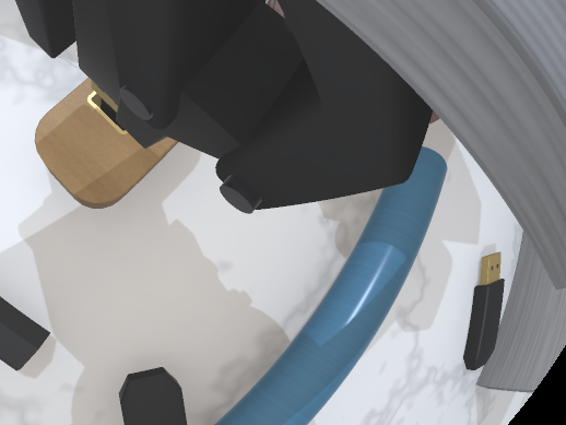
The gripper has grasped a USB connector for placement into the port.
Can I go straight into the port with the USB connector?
Yes. It's lined up and straight, so slide it straight in.

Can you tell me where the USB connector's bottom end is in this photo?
(115,98)

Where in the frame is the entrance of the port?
(113,109)

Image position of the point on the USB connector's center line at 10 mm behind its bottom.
(117,81)

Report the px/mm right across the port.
3.9

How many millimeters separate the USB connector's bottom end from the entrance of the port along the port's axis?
7.5 mm

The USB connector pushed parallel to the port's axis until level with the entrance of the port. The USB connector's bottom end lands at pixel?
(113,109)

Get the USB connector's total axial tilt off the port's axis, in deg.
0°
